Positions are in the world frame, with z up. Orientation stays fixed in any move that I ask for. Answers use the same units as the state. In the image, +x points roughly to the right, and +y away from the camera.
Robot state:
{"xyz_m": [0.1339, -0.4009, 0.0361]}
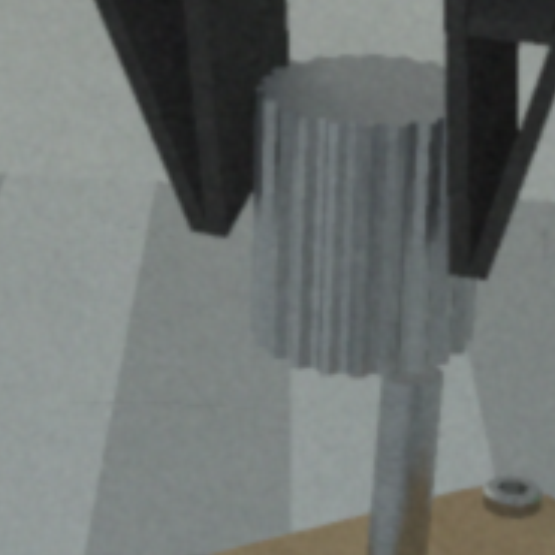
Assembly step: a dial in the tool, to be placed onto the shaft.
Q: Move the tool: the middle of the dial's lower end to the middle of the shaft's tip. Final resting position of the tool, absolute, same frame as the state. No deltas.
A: [0.1385, -0.3993, 0.0317]
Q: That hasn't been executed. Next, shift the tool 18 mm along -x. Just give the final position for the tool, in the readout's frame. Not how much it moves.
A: [0.1159, -0.4009, 0.0361]
